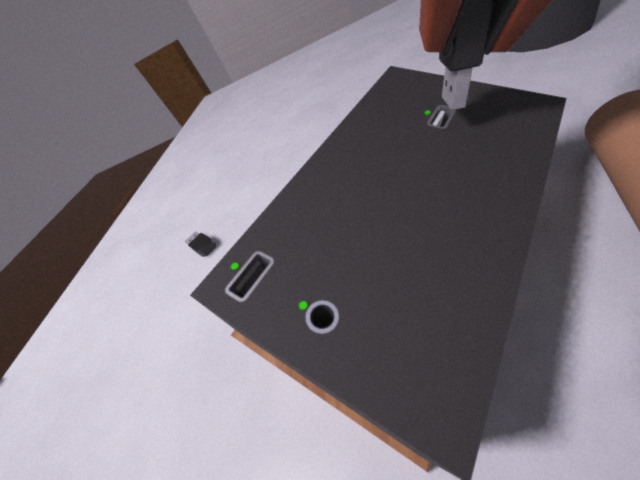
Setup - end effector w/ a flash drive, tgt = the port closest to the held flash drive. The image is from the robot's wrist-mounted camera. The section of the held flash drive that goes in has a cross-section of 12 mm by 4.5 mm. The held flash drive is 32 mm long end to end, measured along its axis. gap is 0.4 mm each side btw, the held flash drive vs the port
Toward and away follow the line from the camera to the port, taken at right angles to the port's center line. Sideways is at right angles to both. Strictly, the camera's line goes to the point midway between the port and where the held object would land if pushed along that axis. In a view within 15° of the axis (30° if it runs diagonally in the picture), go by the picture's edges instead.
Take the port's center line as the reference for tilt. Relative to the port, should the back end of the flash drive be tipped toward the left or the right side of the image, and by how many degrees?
Toward the right side, 10 degrees
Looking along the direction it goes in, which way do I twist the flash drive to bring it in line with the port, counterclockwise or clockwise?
Twist it 31° clockwise.
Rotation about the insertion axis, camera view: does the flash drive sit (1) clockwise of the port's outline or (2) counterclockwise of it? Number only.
2
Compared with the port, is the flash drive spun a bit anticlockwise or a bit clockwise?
anticlockwise
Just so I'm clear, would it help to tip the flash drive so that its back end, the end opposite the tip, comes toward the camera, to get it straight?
Yes
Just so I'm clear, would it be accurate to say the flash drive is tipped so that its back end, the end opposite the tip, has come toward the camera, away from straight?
No
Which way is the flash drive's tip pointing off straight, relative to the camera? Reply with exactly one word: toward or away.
toward
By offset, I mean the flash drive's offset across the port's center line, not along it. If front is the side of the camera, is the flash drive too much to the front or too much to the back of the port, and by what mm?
Too much to the front, 4 mm.
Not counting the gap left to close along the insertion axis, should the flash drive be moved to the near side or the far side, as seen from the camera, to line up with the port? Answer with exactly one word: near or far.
far
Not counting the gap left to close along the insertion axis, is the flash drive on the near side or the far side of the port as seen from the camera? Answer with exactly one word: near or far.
near
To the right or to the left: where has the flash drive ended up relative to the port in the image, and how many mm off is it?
To the right, 2 mm
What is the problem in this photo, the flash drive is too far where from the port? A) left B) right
B
